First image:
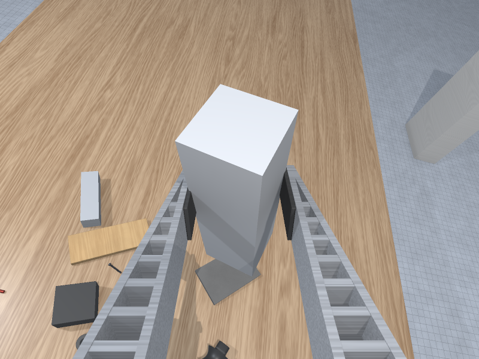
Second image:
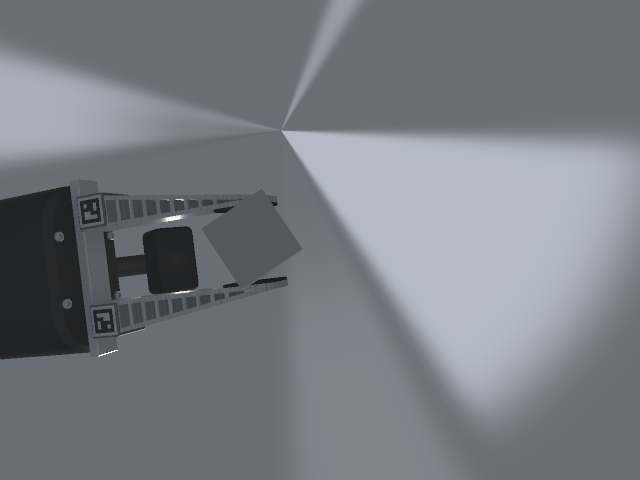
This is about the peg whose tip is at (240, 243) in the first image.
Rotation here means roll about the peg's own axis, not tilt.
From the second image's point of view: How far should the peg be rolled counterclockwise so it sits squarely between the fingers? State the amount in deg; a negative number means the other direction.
-26
